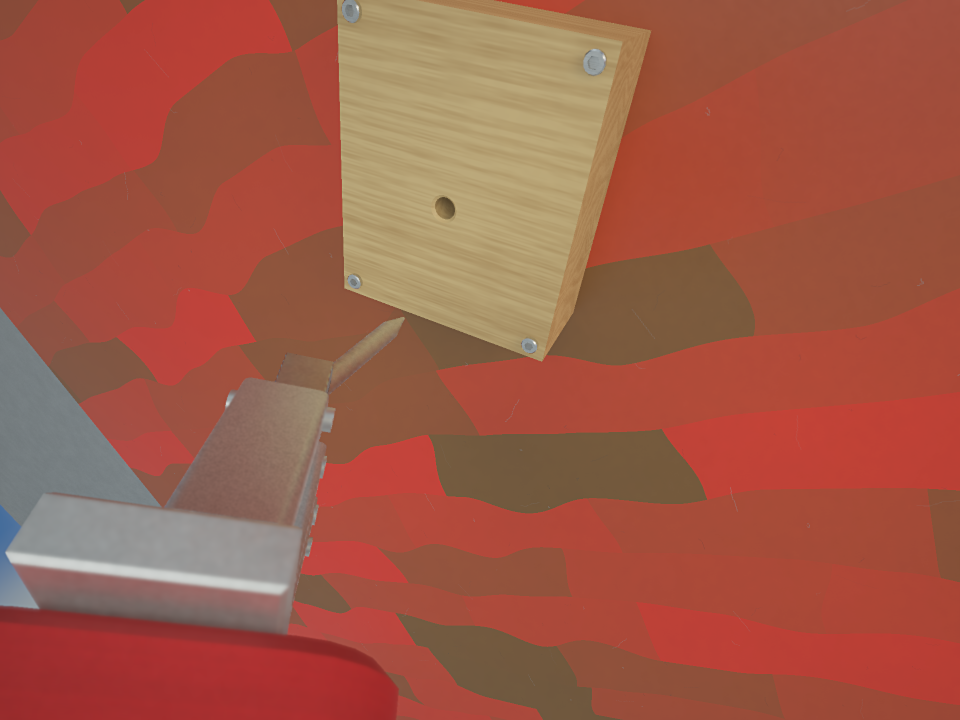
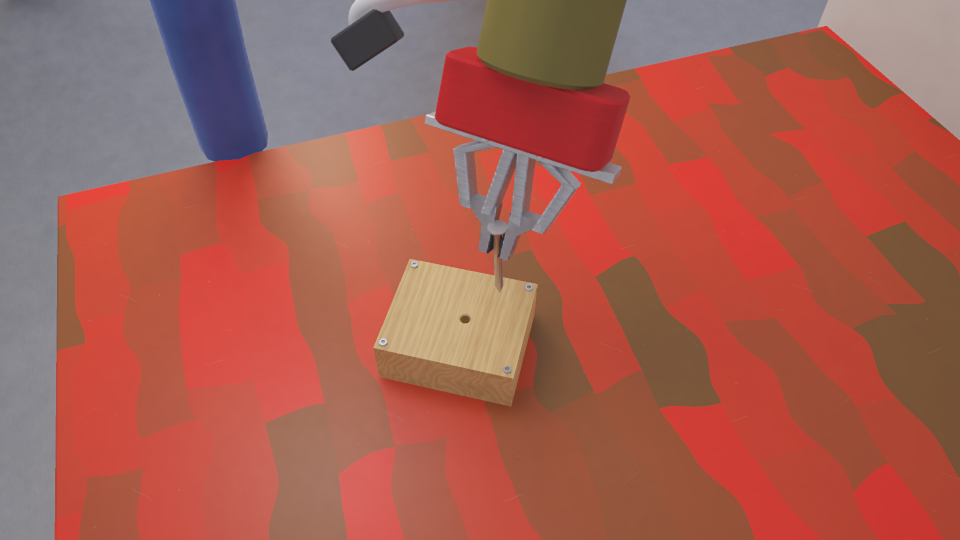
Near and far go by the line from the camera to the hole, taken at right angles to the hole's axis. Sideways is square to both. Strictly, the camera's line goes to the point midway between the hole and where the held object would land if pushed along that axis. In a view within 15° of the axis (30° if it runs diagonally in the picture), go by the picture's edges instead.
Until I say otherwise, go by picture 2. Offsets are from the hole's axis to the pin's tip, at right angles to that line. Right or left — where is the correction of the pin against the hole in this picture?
Left

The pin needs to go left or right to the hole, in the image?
Left

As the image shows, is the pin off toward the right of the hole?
Yes

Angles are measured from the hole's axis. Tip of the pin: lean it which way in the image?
Left
